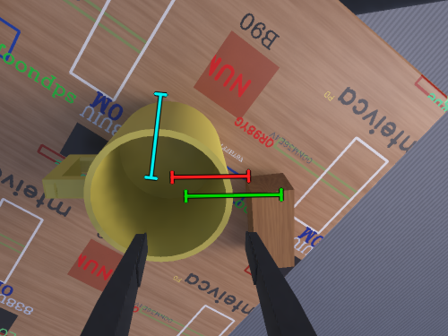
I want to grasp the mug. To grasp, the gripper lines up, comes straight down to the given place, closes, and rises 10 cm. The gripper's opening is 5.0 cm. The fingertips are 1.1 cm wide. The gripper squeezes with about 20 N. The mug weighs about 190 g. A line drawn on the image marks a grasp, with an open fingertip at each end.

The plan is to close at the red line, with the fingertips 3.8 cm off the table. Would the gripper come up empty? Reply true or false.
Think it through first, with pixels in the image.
Open fingertips: [172, 177] and [248, 176]
Way in: clear.
The fingers overlap it by 3.9 cm from their tips.
Width at the pads: 0.4 cm
Once gripped, the pads press on it head-on.
Weight: about 190 g
Center of mass: [156, 169], 4.4 cm horizontally from the middle of where it's gripped
The pads can hold that.
Answer: false
